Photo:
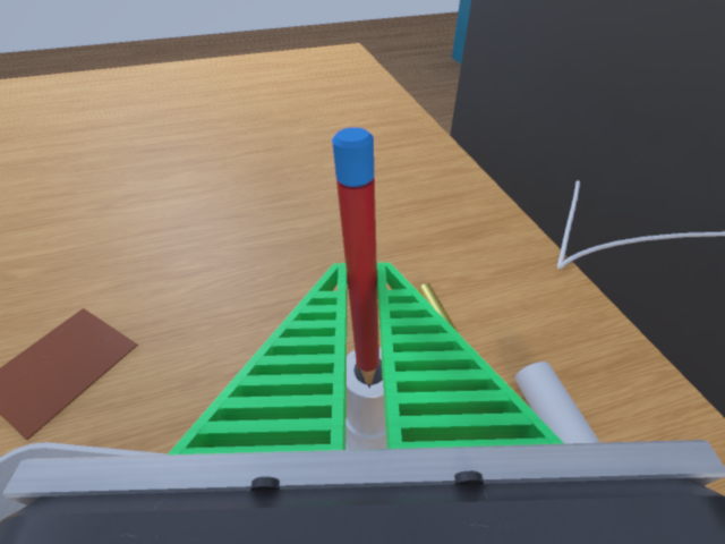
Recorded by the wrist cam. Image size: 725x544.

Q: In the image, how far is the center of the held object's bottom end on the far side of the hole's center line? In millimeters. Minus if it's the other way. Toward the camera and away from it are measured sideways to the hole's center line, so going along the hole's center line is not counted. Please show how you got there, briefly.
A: Lower end at [369, 387], hole at [370, 369]
Gap along the axis ≈ 11.0 mm
Pushed straight in, it lands at [369, 399]
Its miss has a component of 29.2 px nearer to the camera
Scale that way ≈ 2.08 px/mm
Offset = 29.2 / 2.08 = 14.0 mm
Answer: -14.0

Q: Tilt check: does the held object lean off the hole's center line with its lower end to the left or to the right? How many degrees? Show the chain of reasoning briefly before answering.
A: Lower end at [369, 387]
50 mm back along its center line: [364, 309]
If it were straight, that would be at [369, 313]
The difference has a component of 4.8 px to the left
At about 3.13 px/mm, that's 4.8 / 3.13 = 1.5 mm
Its back end leans asin(1.5 / 50) = 2° that way, so its lower end points to the right
Answer: 2° right

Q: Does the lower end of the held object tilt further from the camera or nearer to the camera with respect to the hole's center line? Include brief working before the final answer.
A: Lower end at [369, 387]
50 mm back along its center line: [364, 309]
If it were straight, that would be at [369, 313]
The difference has a component of 4.0 px further from the camera
At about 2.5 px/mm, that's 4.0 / 2.5 = 1.6 mm
Its back end leans asin(1.6 / 50) = 2° that way, so its lower end points nearer to the camera
Answer: nearer
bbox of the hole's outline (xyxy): [353, 355, 386, 385]
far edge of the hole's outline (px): [370, 355]
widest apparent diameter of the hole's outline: 33 px
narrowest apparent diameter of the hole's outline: 30 px
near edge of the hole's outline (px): [370, 385]
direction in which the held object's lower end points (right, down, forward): [0.04, 0.72, 0.70]
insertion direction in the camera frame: [0.01, 0.70, 0.72]
